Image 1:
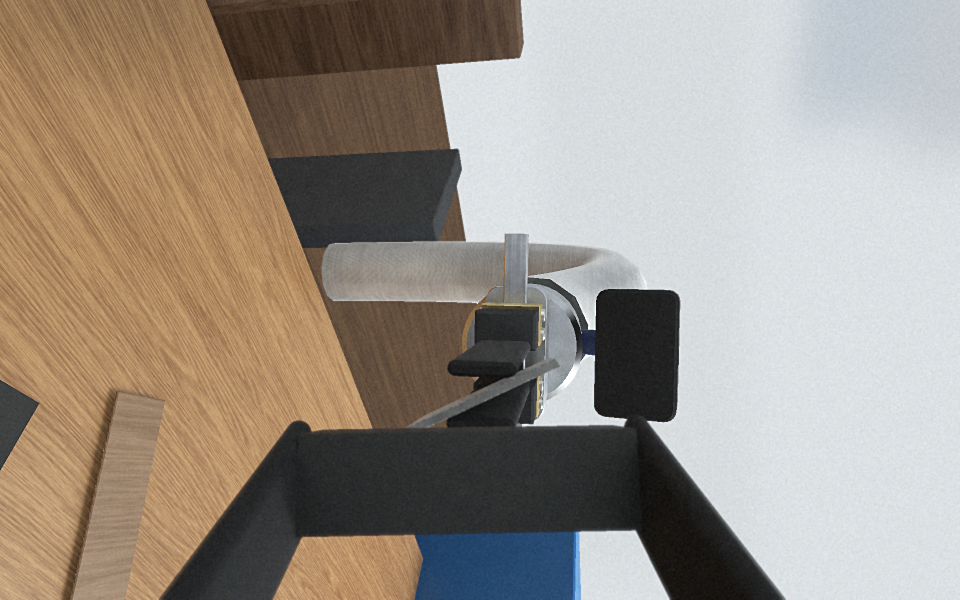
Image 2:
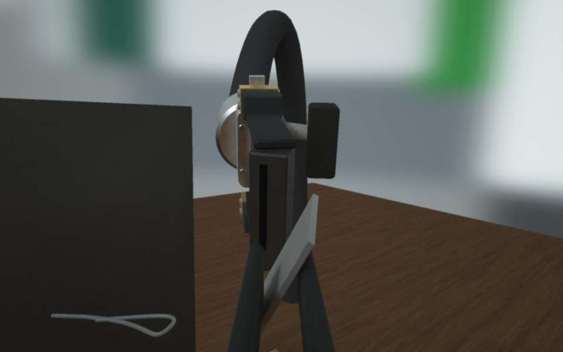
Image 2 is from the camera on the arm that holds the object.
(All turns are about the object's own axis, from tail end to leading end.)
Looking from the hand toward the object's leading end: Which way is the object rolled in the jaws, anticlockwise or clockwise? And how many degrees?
clockwise, 26°

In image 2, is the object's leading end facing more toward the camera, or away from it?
away

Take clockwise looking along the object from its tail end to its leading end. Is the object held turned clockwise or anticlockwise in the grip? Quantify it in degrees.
clockwise, 26°

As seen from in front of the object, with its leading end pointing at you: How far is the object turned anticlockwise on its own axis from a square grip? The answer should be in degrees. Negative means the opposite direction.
26

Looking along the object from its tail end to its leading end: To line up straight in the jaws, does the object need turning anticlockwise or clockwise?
anticlockwise
